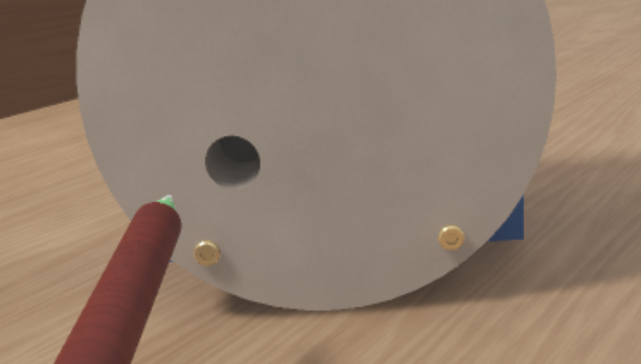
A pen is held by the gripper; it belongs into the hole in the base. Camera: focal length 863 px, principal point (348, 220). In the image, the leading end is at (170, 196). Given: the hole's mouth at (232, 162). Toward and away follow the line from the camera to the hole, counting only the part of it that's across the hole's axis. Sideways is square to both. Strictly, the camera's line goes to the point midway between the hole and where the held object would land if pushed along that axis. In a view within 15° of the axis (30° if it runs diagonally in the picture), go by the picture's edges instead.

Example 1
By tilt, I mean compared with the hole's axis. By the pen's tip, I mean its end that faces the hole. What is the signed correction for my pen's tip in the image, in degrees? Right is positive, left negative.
2°
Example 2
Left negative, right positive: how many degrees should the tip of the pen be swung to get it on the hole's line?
2°
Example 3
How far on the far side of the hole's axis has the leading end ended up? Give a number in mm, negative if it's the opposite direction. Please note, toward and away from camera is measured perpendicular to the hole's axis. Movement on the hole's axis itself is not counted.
+5.4
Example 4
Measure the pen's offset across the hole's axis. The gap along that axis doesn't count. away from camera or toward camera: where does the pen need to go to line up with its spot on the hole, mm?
toward camera, 5.4 mm
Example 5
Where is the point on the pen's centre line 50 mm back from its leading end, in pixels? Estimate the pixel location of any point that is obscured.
(125, 293)
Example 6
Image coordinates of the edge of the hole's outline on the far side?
(220, 185)
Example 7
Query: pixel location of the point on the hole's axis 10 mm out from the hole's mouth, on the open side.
(227, 173)
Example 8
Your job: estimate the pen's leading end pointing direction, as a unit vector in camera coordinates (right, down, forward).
[-0.05, -0.35, 0.94]
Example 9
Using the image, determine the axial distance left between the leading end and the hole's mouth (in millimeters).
27.3 mm
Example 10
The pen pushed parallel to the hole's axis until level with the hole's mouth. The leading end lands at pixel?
(190, 163)
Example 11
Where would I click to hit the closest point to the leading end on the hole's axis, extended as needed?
(218, 195)
